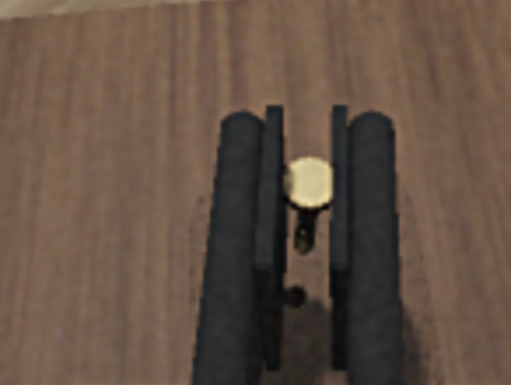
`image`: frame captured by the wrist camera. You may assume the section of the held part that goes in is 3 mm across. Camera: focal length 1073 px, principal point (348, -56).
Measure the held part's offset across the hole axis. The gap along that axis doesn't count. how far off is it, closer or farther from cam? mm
farther, 2.2 mm

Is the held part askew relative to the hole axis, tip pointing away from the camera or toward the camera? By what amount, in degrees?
away, 1.0°

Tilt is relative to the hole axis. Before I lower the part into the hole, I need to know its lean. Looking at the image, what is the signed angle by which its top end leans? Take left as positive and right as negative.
-4.7°

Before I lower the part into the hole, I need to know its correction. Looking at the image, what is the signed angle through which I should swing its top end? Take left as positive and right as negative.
4.7°
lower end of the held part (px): (303, 245)
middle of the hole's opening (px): (295, 296)
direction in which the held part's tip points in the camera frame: [-0.08, 0.70, 0.71]
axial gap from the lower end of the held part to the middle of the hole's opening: 10.4 mm
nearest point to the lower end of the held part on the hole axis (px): (292, 260)
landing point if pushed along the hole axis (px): (306, 281)
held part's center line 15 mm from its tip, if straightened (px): (300, 186)
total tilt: 4.8°
